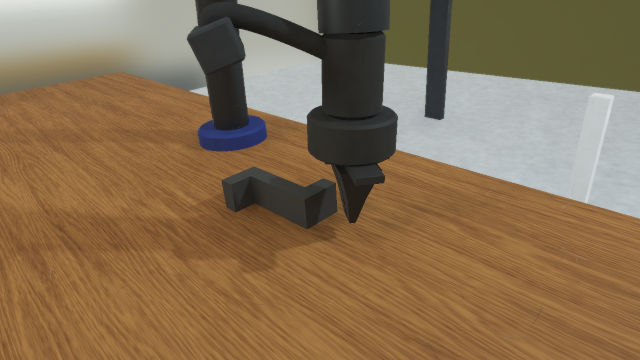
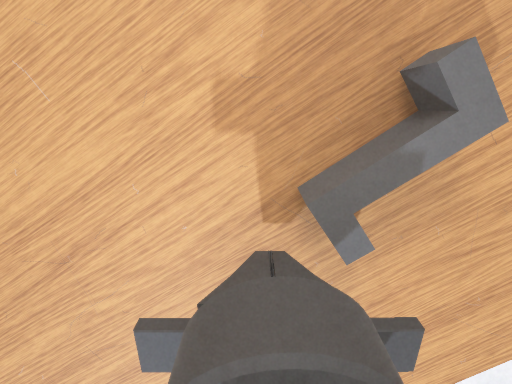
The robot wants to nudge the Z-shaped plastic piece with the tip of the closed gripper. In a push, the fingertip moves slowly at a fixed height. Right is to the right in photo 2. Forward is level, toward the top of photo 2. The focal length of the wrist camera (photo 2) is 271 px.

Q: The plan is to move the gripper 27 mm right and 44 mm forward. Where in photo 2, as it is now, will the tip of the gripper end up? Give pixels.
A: (326, 174)

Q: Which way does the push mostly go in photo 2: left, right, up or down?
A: up

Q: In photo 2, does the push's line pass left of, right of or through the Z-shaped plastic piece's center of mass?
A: Left of it

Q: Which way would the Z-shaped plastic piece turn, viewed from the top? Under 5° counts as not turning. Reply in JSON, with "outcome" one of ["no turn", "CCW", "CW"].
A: {"outcome": "CW"}
